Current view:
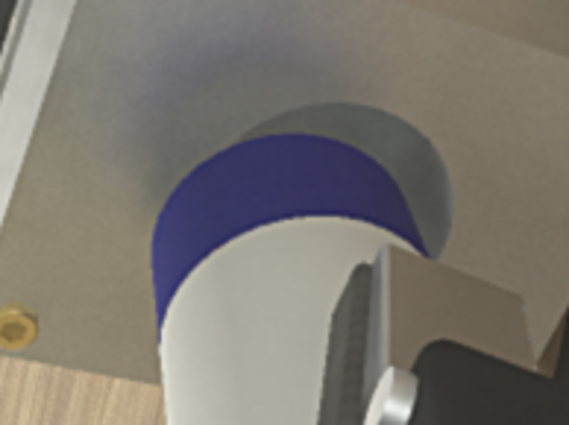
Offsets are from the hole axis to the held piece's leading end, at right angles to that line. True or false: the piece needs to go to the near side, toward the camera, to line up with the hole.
False
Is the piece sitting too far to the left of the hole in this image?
Yes
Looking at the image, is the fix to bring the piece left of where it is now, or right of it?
The fix is to bring it right.
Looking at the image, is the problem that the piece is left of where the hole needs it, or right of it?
It's left of it.
